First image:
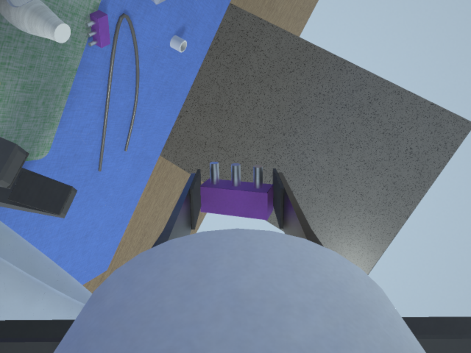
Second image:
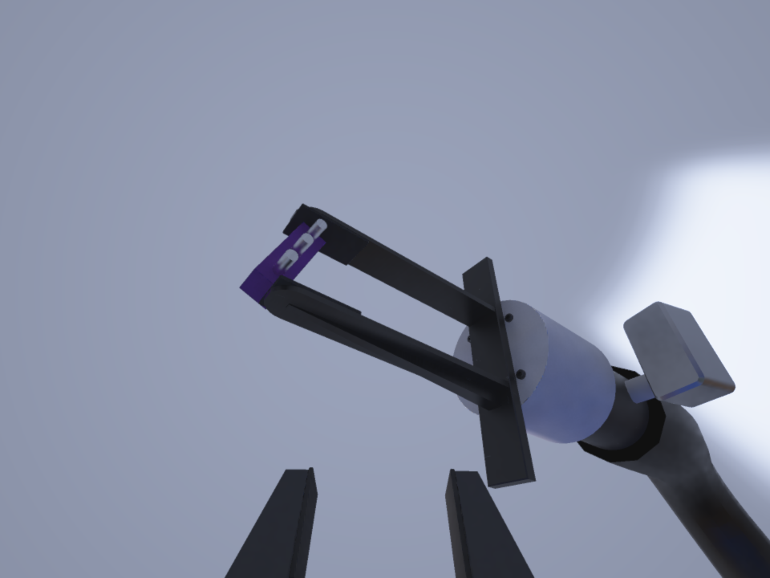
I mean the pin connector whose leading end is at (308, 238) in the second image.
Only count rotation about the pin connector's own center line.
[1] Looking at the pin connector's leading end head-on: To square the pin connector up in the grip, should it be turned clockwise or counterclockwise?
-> counterclockwise

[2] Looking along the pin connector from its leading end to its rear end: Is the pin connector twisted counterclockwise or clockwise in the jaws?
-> clockwise
